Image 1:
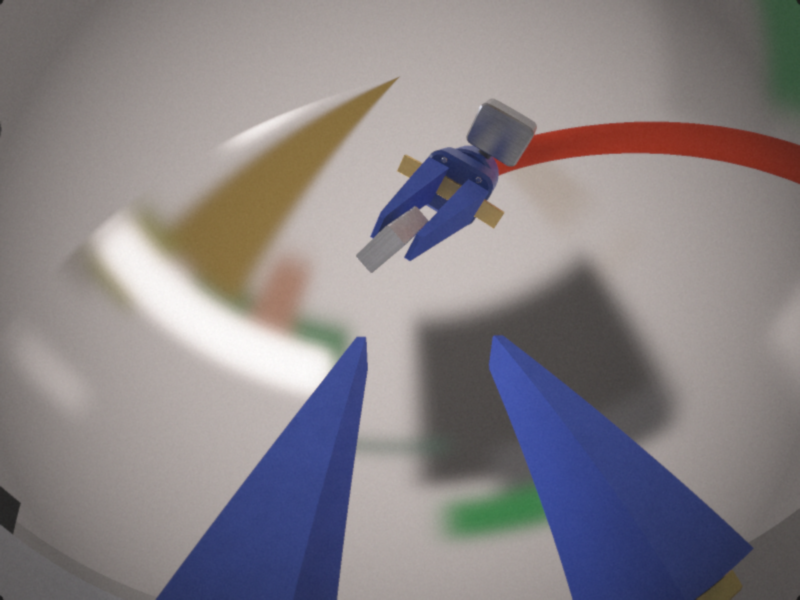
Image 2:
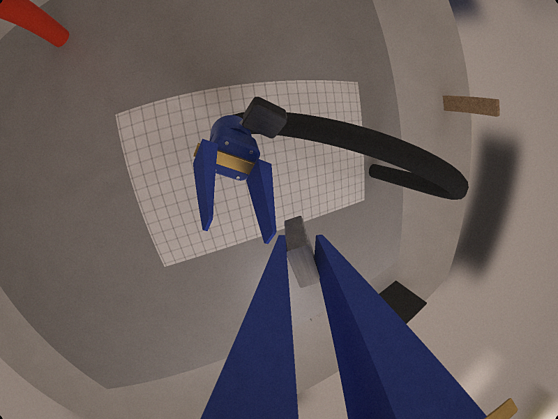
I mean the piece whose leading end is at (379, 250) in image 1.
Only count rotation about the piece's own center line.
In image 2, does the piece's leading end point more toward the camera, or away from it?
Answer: Away

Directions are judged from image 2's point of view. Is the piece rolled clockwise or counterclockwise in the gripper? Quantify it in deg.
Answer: Counterclockwise, 20°
